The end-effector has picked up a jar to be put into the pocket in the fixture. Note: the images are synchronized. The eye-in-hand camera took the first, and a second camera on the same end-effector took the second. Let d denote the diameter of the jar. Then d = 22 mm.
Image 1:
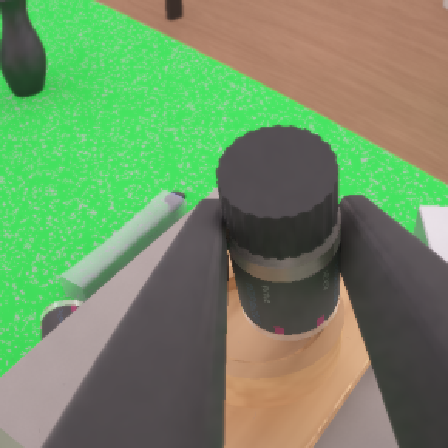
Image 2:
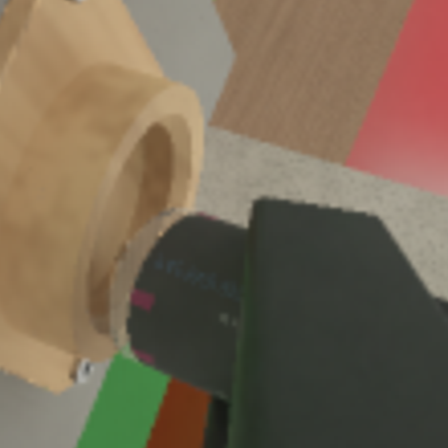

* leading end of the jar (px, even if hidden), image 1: x=290, y=300
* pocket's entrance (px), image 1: x=257, y=308
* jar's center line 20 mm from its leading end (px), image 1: x=285, y=251
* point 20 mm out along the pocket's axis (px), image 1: x=256, y=242
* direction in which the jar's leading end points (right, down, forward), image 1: [0.04, 0.58, 0.82]
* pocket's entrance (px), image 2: x=143, y=225
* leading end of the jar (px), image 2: x=149, y=279
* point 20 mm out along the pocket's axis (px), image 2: x=281, y=271
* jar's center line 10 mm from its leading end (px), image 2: x=209, y=302
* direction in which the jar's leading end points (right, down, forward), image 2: [-0.81, -0.20, 0.55]
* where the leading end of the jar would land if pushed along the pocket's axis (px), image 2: x=134, y=273
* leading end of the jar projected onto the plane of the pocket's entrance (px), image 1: x=290, y=308
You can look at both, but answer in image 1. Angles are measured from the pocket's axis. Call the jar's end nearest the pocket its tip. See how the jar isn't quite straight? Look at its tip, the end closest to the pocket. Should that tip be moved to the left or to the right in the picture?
Left
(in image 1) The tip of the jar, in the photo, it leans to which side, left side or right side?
right
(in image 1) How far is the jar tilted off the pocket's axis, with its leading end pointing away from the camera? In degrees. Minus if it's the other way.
14
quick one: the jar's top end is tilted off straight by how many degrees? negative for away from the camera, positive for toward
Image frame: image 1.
+14°
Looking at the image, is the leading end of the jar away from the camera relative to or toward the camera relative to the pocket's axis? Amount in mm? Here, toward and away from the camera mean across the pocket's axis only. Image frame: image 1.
0.3 mm away
